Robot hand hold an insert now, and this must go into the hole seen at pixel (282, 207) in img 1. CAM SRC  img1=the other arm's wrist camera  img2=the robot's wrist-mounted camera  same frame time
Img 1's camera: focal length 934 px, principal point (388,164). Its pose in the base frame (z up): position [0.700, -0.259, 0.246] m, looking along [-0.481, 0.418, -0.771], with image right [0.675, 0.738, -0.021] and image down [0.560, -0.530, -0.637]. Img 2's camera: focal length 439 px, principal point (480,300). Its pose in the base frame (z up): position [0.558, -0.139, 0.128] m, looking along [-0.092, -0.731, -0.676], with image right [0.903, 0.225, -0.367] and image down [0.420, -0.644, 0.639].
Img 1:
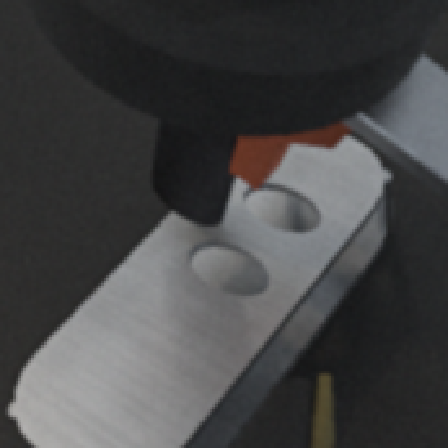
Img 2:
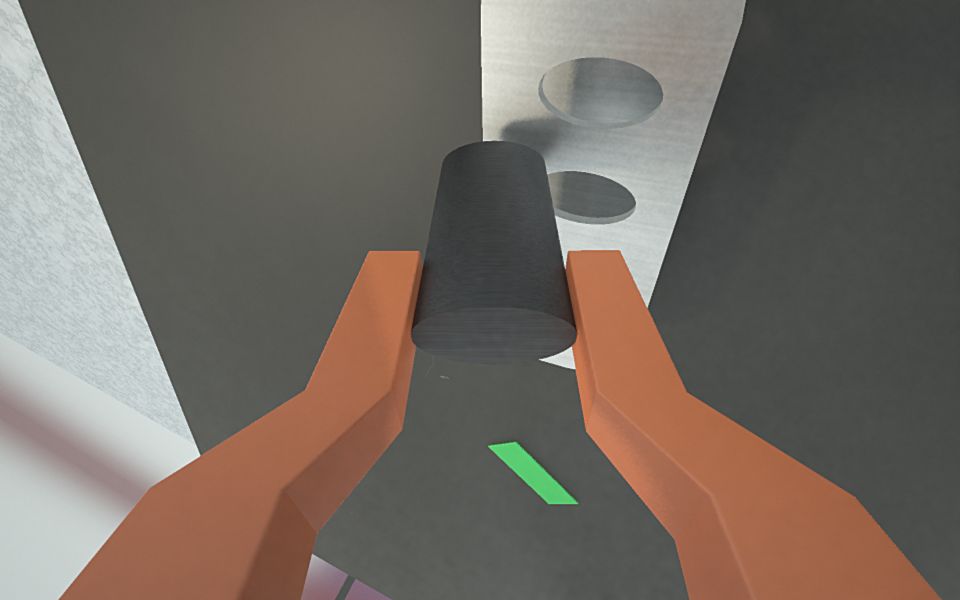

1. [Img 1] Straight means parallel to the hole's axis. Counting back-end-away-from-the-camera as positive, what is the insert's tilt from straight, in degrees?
-15.7 degrees

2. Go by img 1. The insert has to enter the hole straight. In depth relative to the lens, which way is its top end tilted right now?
Toward the lens

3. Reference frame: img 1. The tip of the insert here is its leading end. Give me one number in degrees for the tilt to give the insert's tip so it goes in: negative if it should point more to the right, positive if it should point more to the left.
-13.0°

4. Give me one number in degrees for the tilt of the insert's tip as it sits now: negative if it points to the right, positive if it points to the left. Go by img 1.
+13.0°

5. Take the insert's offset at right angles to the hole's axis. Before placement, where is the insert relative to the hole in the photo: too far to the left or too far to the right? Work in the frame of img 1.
It's too far to the left.

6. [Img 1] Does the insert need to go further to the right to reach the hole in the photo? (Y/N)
Y
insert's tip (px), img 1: (187,197)
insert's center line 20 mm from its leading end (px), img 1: (194,165)
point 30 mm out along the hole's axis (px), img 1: (269,140)
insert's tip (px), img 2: (493,166)
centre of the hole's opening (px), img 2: (598,94)
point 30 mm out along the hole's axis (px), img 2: (564,152)
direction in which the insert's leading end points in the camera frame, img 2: [0.02, -0.68, 0.73]
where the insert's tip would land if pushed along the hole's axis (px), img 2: (504,151)
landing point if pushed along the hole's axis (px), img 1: (193,214)
